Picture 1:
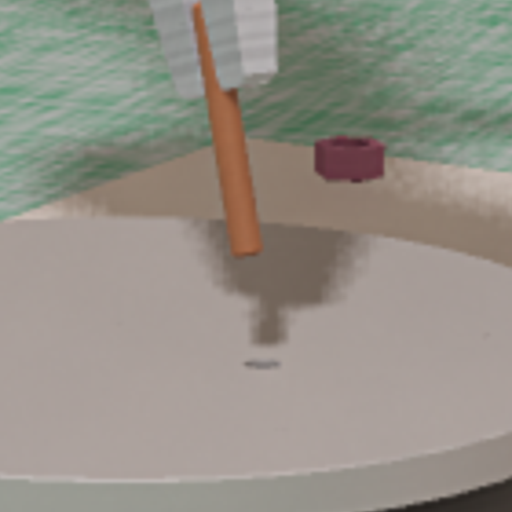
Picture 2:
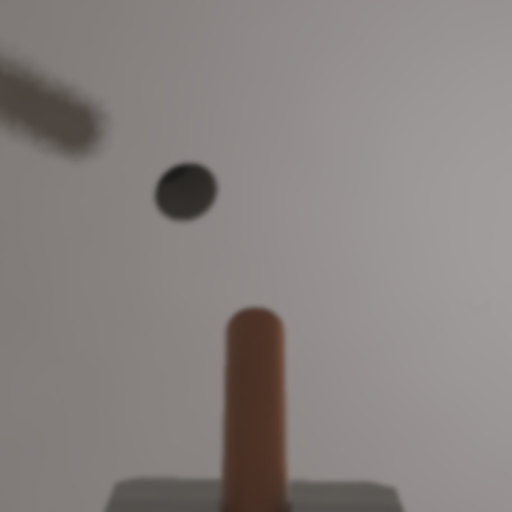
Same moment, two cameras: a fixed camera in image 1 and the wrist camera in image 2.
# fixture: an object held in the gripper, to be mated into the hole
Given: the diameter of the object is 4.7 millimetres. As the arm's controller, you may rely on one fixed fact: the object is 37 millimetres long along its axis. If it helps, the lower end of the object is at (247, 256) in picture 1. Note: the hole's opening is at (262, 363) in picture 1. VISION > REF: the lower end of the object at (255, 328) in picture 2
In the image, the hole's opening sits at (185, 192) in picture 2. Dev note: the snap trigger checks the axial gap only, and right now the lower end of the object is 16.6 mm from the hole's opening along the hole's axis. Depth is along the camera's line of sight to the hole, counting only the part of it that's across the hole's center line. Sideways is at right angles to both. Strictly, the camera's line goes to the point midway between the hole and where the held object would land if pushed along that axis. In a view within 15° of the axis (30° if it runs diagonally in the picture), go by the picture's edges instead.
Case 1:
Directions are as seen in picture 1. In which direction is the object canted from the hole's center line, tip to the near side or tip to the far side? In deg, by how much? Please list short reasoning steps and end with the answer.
If it were straight, the object would be seen about 76° from end-on
It's seen about 90° from end-on
Its rear end leans 90 - 76 = 14° to the far side, so its tip points to the near side
Answer: 14° to the near side

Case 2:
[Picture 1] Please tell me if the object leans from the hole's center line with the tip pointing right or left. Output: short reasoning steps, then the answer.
Tip at (247, 256)
20 mm back along its center line: (225, 118)
If it were straight, that would be at (249, 119)
The difference has a component of 24.7 px left
At about 7.04 px/mm, that's 24.7 / 7.04 = 3.5 mm
Its rear end leans asin(3.5 / 20) = 10° that way, so its tip points right
Answer: Right

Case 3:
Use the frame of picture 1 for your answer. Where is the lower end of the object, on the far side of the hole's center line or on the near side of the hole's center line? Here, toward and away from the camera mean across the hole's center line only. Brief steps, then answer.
Picture 1: tip at (247, 256), hole at (262, 363)
Picture 2: tip at (255, 328), hole at (185, 192)
Let g be the gap along the axis, d the offset away from picture 1's camera, and s the offset to the right in picture 1
s ≈ -2.3 mm
In picture 1 it looks 15.2 mm out along the axis: 0.96 g + 0.28 d = 15.2
In picture 2 it looks 11.8 mm out along the axis: 0.53 g - 0.73 d - 0.43 s = 11.8
Solving: g = 16.6 mm, d = -2.7 mm
Answer: Near side

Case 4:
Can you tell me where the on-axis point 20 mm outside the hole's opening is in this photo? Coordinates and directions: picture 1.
(264, 229)

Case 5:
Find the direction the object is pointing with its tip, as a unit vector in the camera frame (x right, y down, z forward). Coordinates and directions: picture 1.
[0.16, 0.99, -0.04]

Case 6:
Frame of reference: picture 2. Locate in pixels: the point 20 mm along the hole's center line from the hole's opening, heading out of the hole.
(256, 314)

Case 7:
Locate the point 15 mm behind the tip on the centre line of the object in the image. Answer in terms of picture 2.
(254, 441)

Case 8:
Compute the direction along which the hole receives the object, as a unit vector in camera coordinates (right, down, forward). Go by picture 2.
[-0.29, -0.60, 0.75]

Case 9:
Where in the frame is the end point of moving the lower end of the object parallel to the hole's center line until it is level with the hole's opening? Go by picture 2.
(197, 227)

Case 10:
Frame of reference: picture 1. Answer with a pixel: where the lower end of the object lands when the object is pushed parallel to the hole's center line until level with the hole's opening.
(246, 368)
